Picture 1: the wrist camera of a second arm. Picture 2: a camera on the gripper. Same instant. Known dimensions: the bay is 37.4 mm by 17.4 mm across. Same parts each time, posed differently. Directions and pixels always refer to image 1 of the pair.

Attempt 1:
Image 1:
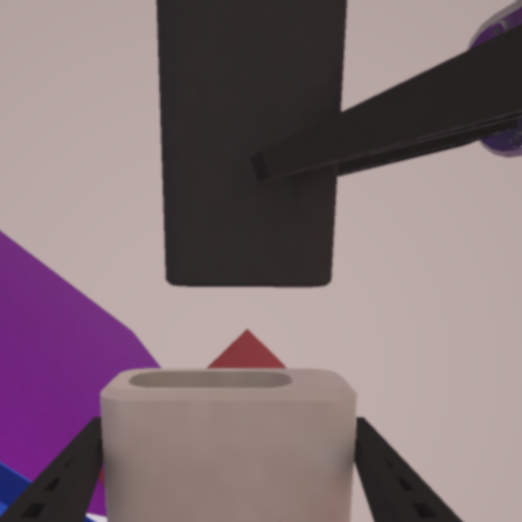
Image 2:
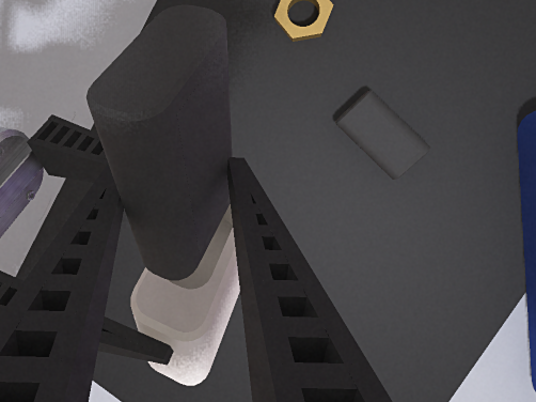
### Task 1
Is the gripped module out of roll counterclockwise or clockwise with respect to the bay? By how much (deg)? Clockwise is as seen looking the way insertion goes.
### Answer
2° clockwise
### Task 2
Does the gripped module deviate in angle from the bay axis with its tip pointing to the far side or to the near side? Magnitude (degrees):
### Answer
5° to the far side
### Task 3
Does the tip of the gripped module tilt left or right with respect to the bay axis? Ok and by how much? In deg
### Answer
0°
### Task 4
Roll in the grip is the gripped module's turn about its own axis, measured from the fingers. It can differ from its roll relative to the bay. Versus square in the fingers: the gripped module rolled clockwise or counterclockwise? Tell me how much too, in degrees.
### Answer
26° clockwise
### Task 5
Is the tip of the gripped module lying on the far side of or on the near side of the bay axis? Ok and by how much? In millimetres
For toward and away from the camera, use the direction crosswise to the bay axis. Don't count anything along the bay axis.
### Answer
0 mm
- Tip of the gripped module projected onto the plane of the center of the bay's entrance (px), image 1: [247, 378]

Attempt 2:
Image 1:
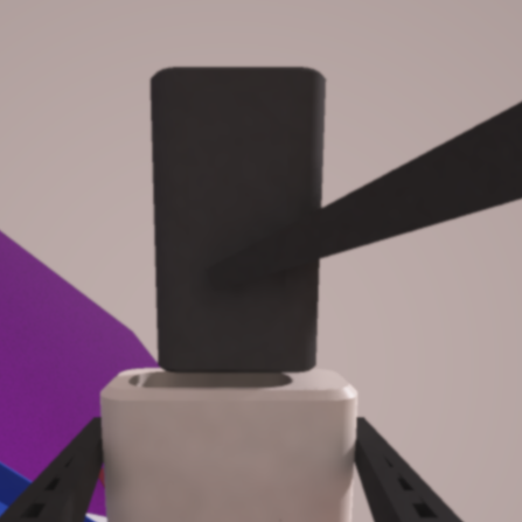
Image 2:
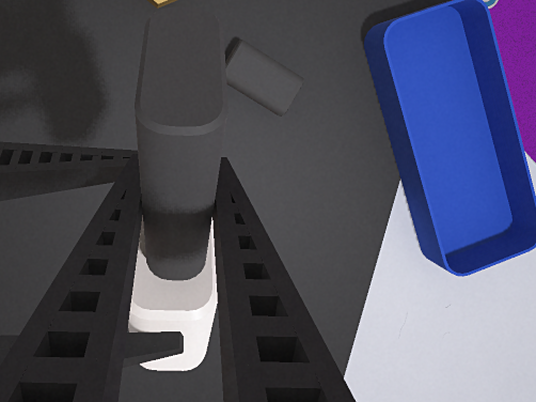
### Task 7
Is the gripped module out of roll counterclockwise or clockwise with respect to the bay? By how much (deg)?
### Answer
0°
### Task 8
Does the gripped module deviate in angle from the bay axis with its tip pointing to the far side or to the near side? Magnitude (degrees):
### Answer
0°
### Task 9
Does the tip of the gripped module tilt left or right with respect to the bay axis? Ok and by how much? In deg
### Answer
0°
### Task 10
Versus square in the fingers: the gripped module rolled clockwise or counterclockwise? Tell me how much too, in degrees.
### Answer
0°
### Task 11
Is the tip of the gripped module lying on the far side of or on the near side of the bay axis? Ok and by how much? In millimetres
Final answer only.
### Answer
2 mm to the far side
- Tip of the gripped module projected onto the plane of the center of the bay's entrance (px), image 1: [236, 377]
